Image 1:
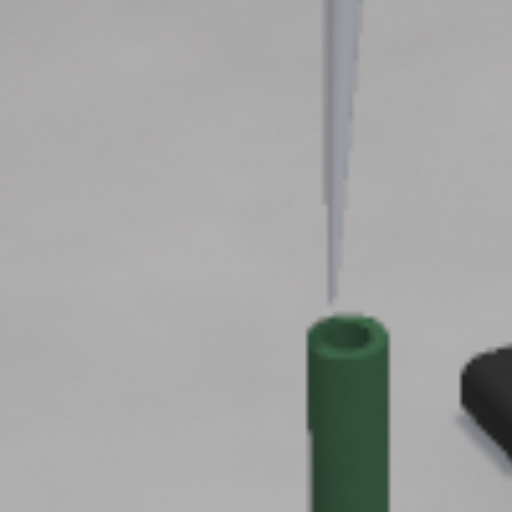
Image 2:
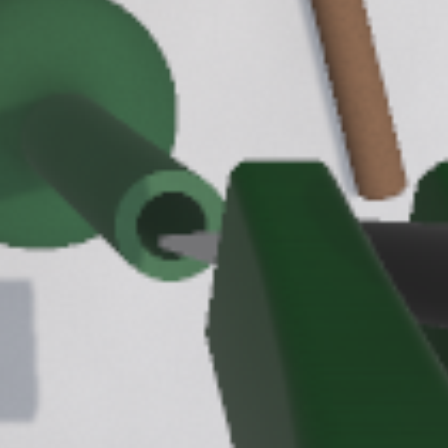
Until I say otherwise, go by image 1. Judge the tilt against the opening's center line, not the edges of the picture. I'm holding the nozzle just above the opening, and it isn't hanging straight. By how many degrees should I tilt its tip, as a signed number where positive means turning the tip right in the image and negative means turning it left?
3°
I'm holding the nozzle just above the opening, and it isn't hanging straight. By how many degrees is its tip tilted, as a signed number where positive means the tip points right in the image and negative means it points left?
-3°
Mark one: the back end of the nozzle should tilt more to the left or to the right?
left
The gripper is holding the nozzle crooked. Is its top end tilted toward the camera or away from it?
away
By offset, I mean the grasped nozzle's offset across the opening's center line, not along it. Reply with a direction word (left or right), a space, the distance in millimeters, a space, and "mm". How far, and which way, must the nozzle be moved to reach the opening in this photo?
right 1.9 mm
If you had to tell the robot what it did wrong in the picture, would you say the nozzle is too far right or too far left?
I'd say it's too far left.
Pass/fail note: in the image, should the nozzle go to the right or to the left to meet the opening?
To the right
